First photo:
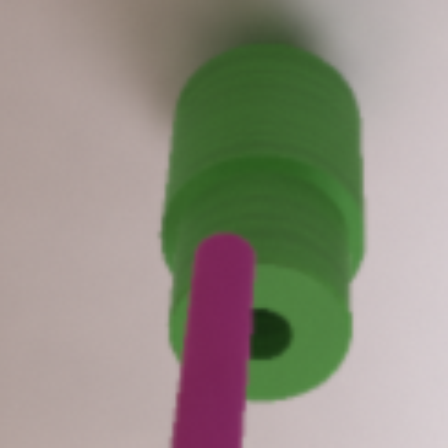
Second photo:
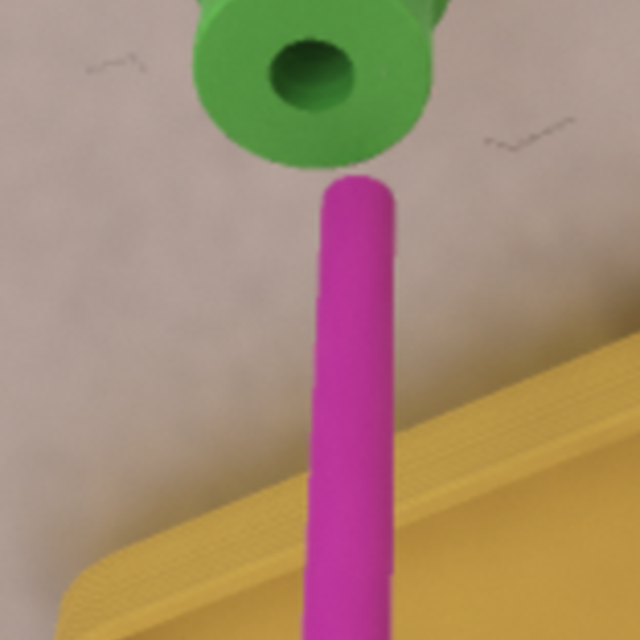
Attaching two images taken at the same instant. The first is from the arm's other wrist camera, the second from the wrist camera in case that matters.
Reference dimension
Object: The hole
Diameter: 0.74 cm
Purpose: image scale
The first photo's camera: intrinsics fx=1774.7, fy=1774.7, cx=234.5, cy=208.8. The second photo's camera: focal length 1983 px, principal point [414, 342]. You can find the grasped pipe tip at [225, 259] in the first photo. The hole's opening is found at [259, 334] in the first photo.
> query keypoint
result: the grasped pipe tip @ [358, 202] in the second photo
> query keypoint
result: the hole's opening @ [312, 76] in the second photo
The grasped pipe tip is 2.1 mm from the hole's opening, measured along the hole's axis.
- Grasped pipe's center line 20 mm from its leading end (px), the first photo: [214, 370]
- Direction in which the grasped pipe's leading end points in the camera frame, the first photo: [0.05, -0.51, 0.86]
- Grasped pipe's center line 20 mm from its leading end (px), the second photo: [354, 367]
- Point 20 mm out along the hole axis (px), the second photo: [299, 221]
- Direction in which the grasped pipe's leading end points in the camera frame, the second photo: [0.00, -0.72, 0.69]
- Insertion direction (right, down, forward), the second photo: [0.01, -0.67, 0.75]
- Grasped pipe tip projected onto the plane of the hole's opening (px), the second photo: [359, 187]
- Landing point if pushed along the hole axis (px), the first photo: [225, 247]
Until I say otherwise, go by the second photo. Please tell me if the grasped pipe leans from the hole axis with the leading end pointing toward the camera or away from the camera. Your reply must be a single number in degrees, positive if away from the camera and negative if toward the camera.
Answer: -4
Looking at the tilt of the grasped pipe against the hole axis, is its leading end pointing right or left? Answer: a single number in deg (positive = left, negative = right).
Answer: 1
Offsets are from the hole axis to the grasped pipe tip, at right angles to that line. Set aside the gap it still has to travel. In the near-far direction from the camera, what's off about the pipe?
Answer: It's too far from the camera.
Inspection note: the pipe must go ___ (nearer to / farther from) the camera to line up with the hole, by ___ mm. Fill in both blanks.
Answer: Nearer to, 11.5 mm
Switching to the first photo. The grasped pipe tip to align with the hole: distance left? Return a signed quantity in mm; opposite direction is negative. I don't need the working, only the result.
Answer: -4.1
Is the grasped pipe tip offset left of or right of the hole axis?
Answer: Left
